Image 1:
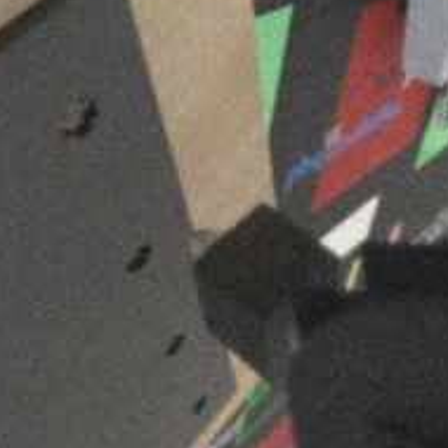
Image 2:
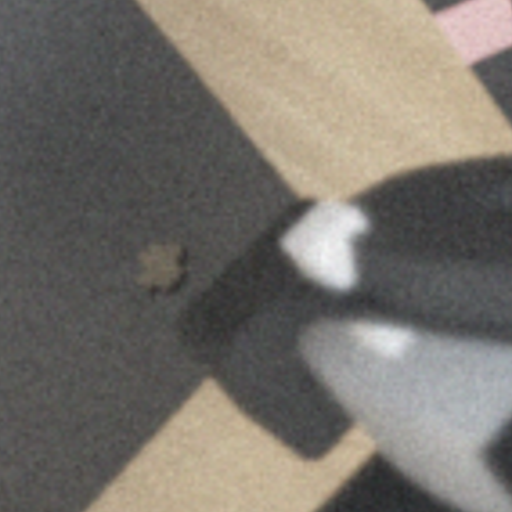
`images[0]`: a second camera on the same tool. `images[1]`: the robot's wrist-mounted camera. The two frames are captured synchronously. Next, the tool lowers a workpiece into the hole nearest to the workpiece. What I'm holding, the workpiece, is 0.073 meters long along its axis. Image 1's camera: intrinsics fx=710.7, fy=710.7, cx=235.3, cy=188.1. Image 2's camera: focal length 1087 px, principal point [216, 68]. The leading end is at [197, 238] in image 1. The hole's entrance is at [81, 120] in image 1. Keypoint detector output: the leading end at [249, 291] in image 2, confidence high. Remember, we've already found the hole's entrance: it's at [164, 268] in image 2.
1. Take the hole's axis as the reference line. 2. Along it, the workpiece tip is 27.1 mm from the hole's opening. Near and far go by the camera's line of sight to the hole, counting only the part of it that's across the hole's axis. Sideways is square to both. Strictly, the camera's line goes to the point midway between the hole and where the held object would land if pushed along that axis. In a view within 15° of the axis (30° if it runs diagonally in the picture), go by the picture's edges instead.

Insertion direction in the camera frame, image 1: [-0.76, -0.46, 0.45]

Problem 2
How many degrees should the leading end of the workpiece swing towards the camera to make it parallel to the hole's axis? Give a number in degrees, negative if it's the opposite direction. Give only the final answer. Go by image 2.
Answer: 4

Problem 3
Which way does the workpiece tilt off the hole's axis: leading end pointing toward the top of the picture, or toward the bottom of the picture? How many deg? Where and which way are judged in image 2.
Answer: Down, 2°

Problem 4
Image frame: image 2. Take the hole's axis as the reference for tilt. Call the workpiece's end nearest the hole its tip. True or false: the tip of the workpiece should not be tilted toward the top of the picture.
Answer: False
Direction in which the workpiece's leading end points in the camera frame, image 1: [-0.71, -0.51, 0.49]
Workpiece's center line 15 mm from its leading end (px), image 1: [291, 313]
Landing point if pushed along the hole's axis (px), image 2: [139, 228]
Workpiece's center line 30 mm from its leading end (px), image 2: [445, 385]

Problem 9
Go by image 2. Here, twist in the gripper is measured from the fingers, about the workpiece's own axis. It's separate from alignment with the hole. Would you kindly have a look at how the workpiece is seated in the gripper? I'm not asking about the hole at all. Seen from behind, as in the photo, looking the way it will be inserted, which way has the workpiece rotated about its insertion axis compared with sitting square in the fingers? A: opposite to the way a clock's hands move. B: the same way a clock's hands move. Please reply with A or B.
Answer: A

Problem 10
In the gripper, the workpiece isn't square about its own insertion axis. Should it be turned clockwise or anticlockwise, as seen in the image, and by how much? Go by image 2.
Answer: clockwise, 30°

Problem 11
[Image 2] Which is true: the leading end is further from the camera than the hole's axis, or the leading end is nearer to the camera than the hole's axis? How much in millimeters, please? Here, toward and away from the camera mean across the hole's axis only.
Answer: Nearer, 5 mm
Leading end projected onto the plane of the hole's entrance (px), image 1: [50, 140]

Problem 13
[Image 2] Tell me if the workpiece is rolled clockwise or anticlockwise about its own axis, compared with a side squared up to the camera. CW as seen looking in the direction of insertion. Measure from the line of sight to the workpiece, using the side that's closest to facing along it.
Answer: Clockwise
